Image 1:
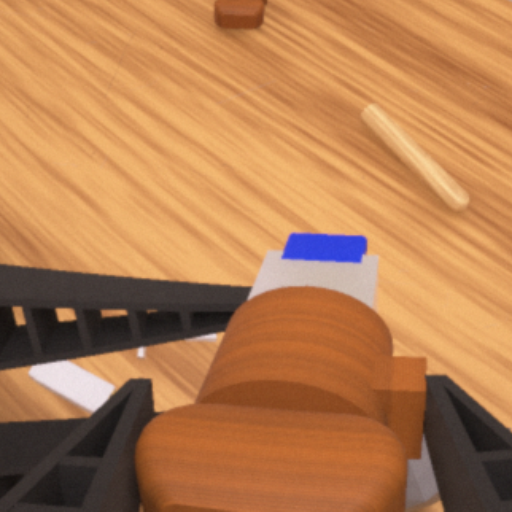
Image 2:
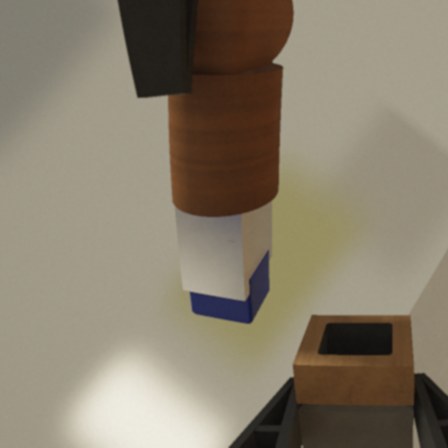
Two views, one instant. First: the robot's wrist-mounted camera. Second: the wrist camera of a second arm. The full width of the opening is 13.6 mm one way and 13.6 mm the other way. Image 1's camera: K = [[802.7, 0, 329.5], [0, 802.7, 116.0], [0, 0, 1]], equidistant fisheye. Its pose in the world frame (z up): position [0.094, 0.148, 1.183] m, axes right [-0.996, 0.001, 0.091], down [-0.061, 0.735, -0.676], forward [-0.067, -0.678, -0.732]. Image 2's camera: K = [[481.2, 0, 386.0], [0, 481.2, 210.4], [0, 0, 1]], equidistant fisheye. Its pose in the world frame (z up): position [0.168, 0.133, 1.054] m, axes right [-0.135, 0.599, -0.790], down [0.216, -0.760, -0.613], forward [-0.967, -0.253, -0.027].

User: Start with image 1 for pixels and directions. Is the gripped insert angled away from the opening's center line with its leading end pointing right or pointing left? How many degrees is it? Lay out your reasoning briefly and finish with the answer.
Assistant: Leading end at (328, 267)
50 mm back along its center line: (281, 455)
If it were straight, that would be at (352, 415)
The difference has a component of 74.7 px left
At about 8.6 px/mm, that's 74.7 / 8.6 = 8.7 mm
Its rear end leans asin(8.7 / 50) = 10° that way, so its leading end points right
Answer: 10 degrees right
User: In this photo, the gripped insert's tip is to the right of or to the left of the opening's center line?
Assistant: right
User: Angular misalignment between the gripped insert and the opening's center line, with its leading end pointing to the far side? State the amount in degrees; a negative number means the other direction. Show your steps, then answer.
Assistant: Leading end at (328, 267)
50 mm back along its center line: (281, 455)
If it were straight, that would be at (352, 415)
The difference has a component of 39.2 px to the far side
At about 7.09 px/mm, that's 39.2 / 7.09 = 5.5 mm
Its rear end leans asin(5.5 / 50) = 6° that way, so its leading end points to the near side
Answer: -6
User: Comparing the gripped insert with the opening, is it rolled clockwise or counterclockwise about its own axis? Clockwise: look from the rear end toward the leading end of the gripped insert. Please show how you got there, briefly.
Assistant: Across its leading end, its midline runs from (292, 265) to (364, 269)
Matched to the opening, that would run from (292, 267) to (364, 267)
So it's rolled about 3° clockwise
Answer: clockwise
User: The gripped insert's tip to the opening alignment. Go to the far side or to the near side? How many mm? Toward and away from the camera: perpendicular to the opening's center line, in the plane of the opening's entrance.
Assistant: 26.6 mm to the far side
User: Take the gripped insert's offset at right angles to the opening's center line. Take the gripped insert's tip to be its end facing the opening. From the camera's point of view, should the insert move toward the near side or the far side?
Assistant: Toward the far side.
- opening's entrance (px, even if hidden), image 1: (298, 393)
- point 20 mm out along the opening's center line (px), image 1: (300, 450)
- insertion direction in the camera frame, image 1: [-0.06, -0.16, 0.99]
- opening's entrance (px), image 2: (357, 338)
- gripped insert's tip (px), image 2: (231, 302)
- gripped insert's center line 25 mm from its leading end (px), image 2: (226, 190)
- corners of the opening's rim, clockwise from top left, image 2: (326, 322), (392, 322), (392, 355), (316, 354)
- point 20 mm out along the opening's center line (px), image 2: (353, 237)
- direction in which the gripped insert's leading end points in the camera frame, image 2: [-0.10, 0.92, 0.38]
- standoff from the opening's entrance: 4.1 mm
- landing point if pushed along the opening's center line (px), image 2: (234, 320)
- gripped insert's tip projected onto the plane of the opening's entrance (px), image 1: (327, 259)
